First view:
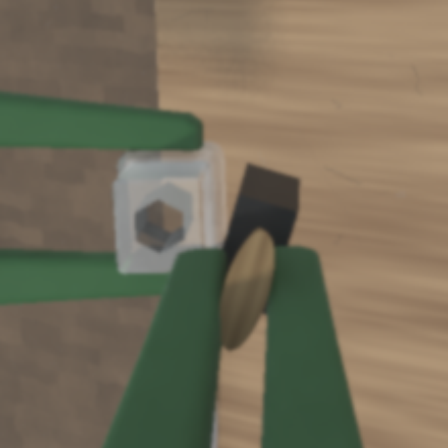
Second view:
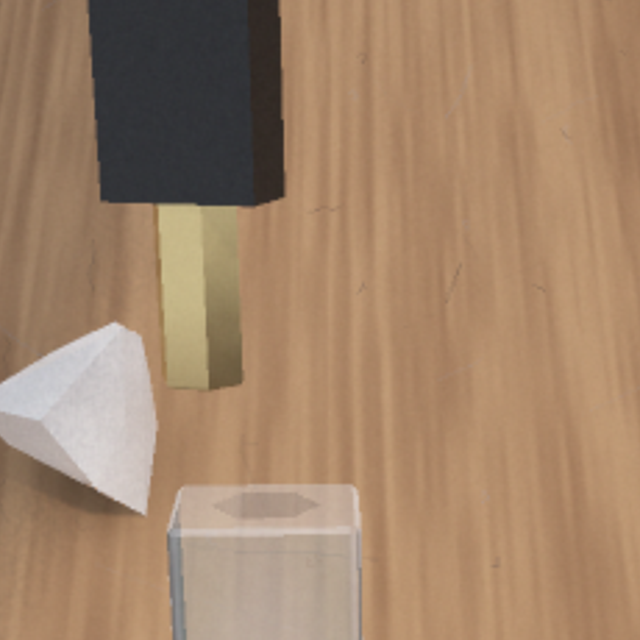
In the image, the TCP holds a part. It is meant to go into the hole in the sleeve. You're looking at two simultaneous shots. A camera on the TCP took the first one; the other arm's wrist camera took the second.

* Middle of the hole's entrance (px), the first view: (159, 226)
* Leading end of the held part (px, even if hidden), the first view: (263, 195)
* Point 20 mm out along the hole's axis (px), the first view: (139, 262)
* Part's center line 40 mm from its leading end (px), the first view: (249, 273)
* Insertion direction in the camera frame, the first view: [-0.03, -0.24, 0.97]
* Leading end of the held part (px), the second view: (202, 382)
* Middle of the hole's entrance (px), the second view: (265, 505)
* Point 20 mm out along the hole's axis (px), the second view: (255, 200)
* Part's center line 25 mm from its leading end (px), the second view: (185, 19)
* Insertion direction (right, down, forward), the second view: [0.00, 0.92, 0.38]
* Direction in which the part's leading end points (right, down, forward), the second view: [0.00, 0.92, 0.38]
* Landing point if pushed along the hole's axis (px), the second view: (205, 455)
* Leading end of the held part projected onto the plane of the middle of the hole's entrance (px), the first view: (265, 187)

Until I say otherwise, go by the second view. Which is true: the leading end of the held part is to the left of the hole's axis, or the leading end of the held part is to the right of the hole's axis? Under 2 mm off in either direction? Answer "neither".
Left

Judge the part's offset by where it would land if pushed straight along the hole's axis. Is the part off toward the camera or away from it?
away

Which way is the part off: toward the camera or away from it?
Away from the camera, 14.5 mm.

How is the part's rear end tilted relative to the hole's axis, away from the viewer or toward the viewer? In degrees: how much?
0.0°

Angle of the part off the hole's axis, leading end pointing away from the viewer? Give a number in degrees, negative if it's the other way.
0.0

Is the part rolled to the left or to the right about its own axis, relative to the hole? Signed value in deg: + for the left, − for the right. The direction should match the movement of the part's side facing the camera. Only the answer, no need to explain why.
+18.2

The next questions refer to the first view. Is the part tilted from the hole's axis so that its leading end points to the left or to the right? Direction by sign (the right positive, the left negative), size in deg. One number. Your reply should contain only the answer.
0.0
